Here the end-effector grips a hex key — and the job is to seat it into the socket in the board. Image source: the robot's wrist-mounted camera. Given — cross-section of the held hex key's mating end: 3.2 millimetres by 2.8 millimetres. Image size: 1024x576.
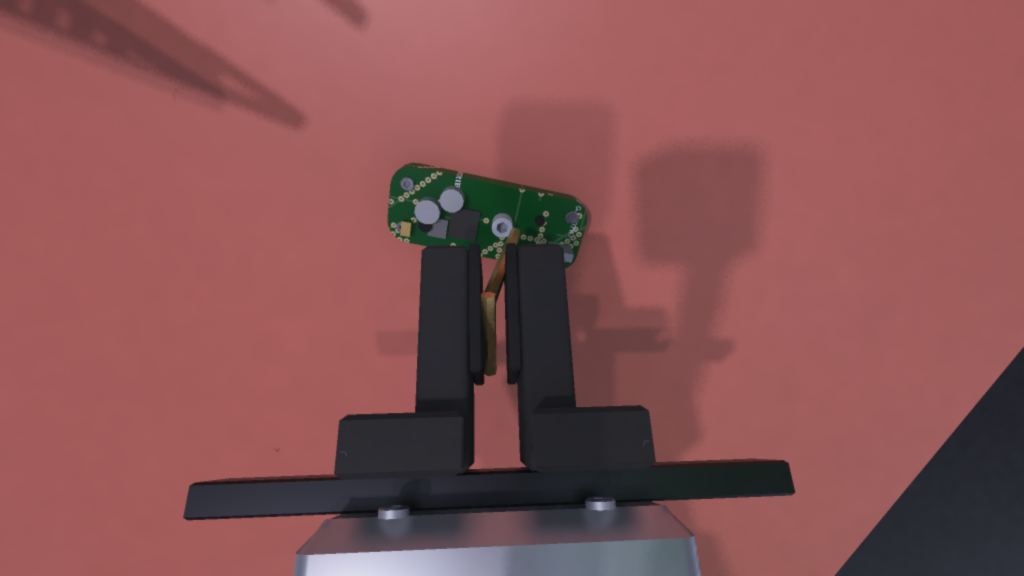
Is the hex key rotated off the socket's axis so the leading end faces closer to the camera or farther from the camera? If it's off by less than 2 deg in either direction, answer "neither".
farther
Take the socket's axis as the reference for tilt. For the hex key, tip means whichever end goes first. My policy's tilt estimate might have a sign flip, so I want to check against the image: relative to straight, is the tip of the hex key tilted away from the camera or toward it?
The tip is tilted away from the camera.
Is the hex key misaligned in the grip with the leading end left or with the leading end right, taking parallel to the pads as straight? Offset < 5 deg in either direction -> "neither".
right
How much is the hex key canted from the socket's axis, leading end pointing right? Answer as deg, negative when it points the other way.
7.2
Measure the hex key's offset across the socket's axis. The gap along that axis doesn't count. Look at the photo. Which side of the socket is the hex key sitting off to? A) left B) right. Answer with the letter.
B
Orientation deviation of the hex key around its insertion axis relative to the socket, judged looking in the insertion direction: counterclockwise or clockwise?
counterclockwise
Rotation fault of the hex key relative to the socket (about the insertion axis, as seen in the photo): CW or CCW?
CCW
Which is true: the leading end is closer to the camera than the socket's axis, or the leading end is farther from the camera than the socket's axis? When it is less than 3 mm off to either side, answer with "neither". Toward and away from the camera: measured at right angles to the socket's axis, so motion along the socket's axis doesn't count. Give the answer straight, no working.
neither
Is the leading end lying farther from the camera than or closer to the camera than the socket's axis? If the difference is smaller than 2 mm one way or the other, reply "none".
none
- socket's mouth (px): (502, 227)
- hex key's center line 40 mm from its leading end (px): (494, 286)
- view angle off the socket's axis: 19.2 deg
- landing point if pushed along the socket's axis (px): (515, 223)
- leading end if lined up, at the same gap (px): (501, 237)
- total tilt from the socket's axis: 7.7 deg
